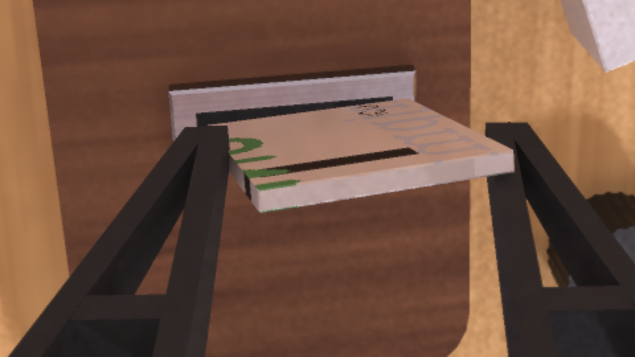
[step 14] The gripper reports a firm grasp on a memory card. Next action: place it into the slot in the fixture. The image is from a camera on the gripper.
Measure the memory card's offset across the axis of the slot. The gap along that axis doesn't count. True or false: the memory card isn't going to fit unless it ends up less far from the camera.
False

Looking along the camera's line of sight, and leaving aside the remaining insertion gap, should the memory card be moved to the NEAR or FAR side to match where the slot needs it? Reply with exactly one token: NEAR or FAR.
FAR

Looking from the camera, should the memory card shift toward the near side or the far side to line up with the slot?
Far side

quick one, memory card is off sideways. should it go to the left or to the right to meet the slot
to the left

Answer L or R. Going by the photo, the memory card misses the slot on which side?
R

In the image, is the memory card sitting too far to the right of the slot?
Yes

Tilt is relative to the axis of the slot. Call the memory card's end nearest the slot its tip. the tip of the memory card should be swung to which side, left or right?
right

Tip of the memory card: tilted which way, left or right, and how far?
10° to the left

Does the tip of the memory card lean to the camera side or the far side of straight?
It leans to the far side, by 13°.

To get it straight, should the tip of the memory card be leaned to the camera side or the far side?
Lean it 13° to the camera side.

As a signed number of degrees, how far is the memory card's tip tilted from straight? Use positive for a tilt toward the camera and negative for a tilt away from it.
-13°
